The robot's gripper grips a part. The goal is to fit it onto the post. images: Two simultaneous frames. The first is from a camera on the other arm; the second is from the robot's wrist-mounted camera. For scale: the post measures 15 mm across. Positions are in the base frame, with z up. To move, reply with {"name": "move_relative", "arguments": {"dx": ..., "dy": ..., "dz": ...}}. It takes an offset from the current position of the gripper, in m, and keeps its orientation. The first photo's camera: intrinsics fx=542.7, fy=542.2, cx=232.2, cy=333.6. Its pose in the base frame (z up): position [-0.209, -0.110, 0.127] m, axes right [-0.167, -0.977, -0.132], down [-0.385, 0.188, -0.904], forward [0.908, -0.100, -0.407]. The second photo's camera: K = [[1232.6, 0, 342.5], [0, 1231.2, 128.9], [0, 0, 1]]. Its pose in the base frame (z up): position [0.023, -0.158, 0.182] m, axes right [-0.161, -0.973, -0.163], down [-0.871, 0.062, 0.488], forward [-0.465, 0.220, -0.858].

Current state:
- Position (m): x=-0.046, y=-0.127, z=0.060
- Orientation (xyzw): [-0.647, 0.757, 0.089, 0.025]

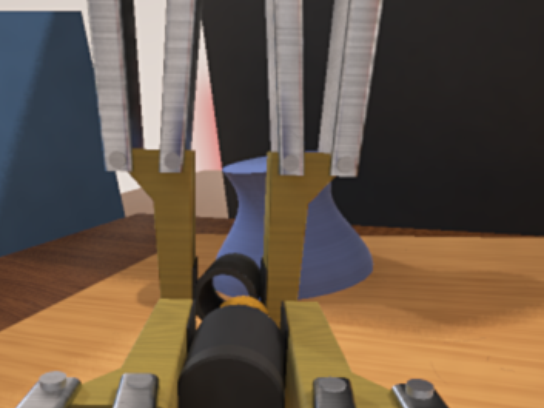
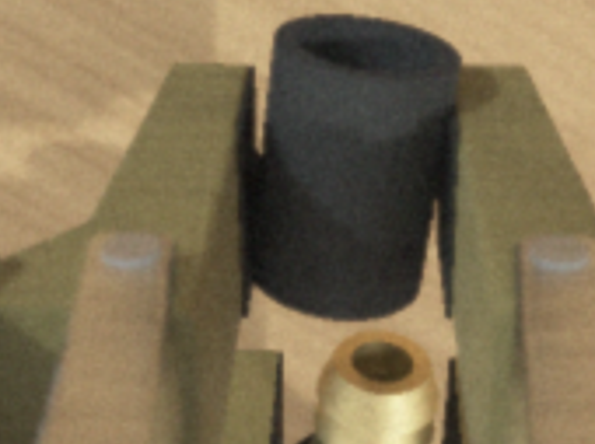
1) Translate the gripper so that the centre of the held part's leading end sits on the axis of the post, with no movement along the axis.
{"name": "move_relative", "arguments": {"dx": -0.002, "dy": -0.006, "dz": -0.001}}

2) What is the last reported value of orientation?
[-0.647, 0.757, 0.089, 0.025]
